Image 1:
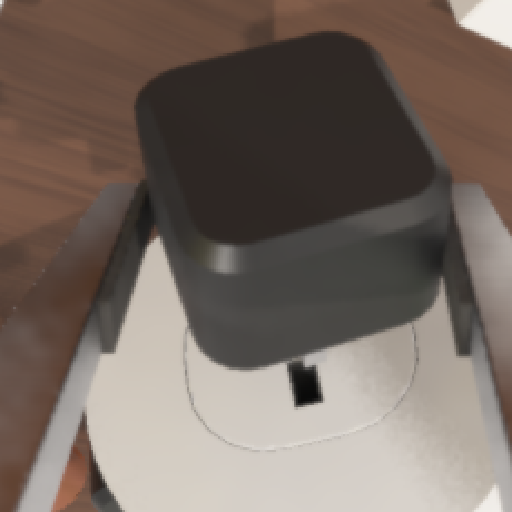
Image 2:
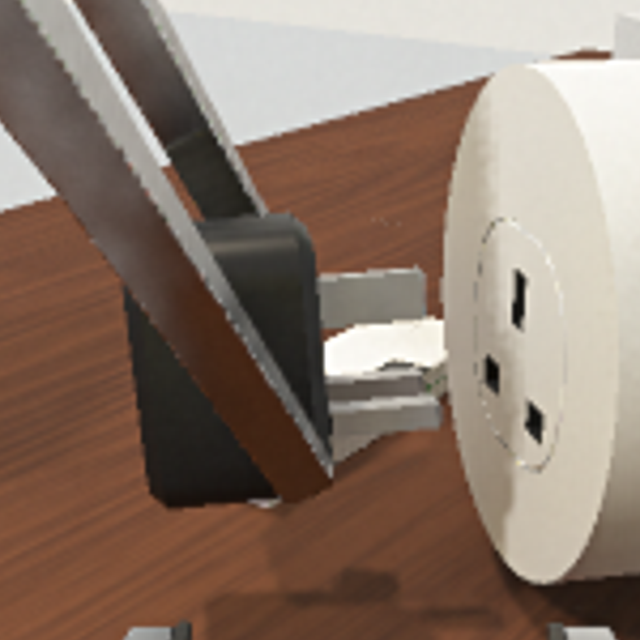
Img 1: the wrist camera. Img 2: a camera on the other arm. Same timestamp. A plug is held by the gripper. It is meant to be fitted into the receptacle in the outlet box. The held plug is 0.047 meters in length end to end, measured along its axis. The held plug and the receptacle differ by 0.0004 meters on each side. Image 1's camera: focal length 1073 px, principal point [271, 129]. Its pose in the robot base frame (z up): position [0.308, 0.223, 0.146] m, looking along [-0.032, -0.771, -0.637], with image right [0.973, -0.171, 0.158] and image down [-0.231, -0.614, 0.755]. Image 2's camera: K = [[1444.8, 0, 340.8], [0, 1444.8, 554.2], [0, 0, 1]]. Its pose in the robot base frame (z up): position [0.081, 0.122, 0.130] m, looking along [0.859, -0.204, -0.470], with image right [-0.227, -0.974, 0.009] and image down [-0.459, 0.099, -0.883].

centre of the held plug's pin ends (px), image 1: [293, 312]
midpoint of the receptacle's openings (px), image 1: [297, 345]
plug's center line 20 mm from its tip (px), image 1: [291, 242]
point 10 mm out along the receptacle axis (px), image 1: [289, 320]
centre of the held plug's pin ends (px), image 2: [426, 339]
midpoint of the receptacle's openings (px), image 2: [515, 344]
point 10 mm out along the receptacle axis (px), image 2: [458, 348]
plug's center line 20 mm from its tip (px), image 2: [305, 350]
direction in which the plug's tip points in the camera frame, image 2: [0.99, -0.10, 0.04]
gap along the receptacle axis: 15 mm
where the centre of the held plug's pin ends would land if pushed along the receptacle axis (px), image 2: [513, 332]
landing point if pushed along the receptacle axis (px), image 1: [306, 351]
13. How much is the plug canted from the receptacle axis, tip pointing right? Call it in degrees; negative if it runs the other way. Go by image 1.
-8.8
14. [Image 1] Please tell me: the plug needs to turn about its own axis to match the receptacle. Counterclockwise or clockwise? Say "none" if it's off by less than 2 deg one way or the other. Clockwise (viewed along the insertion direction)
clockwise
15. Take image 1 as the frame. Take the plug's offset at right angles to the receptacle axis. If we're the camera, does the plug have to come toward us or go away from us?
away from us
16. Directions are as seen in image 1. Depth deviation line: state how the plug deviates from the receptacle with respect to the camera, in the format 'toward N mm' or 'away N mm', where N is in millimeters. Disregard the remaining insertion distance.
toward 2 mm
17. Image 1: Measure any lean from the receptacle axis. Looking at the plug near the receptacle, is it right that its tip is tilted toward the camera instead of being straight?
Yes
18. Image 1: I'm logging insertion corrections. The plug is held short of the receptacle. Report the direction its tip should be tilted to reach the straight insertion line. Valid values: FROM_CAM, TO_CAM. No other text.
FROM_CAM
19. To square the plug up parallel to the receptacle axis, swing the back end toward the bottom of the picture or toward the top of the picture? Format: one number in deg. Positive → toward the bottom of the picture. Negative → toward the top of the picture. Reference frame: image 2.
-1.2
